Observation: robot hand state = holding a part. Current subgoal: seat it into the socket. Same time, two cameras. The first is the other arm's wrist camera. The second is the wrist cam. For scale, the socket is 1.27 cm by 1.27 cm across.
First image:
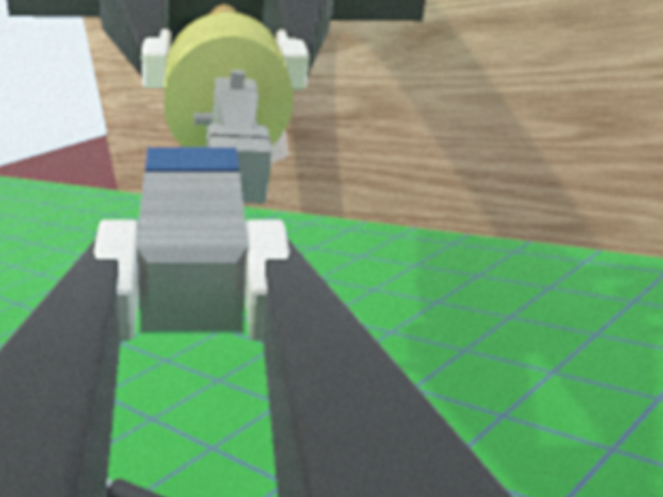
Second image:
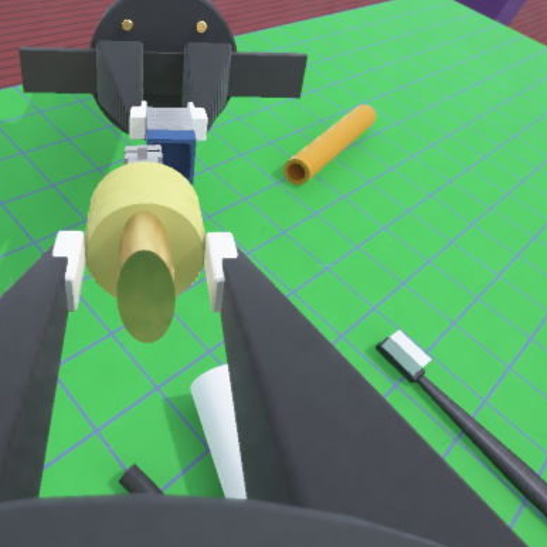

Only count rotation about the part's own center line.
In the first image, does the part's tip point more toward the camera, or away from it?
toward

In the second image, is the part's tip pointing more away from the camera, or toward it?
away

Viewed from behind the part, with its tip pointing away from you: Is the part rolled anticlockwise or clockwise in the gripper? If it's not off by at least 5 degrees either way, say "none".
none
